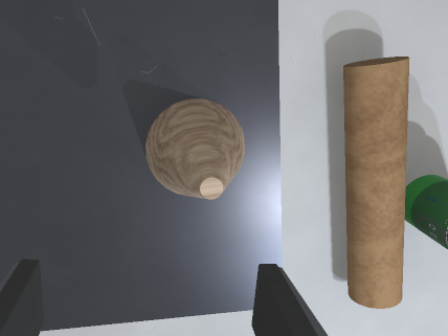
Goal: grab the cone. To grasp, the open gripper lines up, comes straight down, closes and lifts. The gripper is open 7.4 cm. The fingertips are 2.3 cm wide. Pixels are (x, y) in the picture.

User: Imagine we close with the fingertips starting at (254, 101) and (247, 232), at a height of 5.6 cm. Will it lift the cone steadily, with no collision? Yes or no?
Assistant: No
